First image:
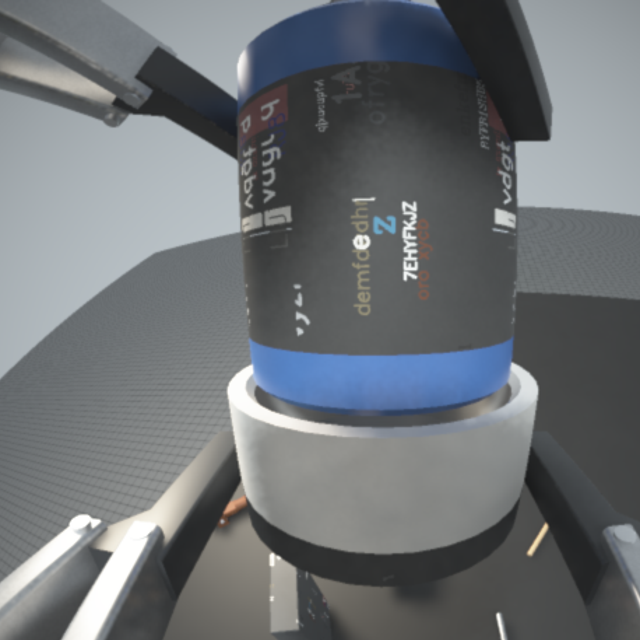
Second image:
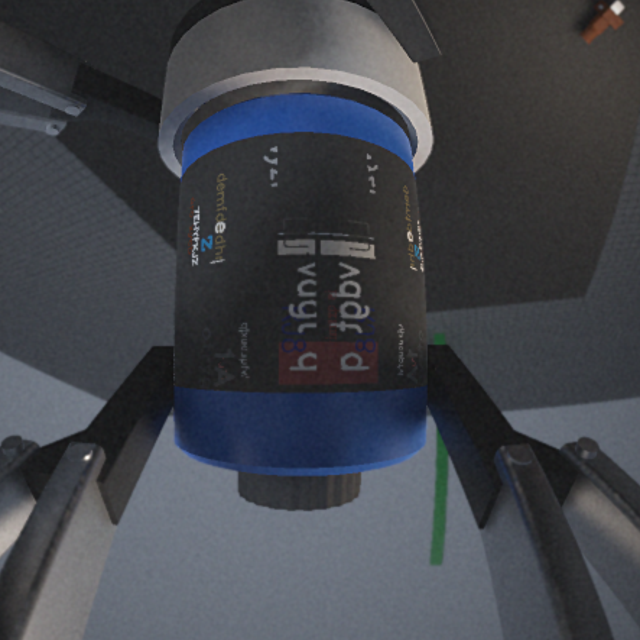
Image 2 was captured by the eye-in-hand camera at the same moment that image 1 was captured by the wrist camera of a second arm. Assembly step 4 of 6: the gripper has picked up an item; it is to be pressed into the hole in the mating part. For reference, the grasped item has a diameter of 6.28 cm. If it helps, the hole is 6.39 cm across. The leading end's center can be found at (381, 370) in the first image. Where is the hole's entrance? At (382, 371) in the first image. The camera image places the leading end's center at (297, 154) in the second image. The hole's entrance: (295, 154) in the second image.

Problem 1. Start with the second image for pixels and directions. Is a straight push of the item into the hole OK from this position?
Yes. It's lined up and straight, so slide it straight in.
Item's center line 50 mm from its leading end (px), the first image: (377, 166)
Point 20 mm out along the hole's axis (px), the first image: (381, 290)
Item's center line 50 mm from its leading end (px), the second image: (300, 335)
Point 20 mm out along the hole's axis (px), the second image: (297, 220)
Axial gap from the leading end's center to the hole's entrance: 0 mm
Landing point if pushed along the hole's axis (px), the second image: (296, 154)
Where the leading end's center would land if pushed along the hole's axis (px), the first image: (381, 371)
